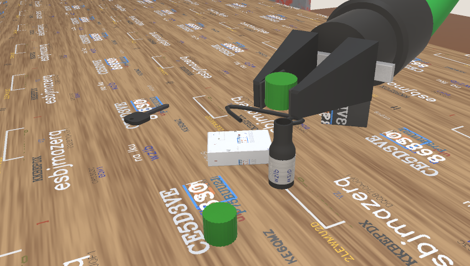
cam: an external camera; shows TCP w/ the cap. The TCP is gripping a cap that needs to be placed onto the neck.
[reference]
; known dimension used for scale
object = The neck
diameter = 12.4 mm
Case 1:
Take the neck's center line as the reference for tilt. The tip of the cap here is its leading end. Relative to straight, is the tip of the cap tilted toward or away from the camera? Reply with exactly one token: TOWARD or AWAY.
AWAY

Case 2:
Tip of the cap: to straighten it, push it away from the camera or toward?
Toward

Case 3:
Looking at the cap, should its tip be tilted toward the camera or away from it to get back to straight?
toward

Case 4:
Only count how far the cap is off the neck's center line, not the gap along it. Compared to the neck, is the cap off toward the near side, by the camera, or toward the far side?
Toward the near side, 4.6 mm.

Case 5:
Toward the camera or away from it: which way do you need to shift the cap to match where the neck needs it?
Away

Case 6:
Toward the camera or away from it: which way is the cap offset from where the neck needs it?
Toward

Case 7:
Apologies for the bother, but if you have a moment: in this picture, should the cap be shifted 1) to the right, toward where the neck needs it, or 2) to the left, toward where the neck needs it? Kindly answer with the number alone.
1
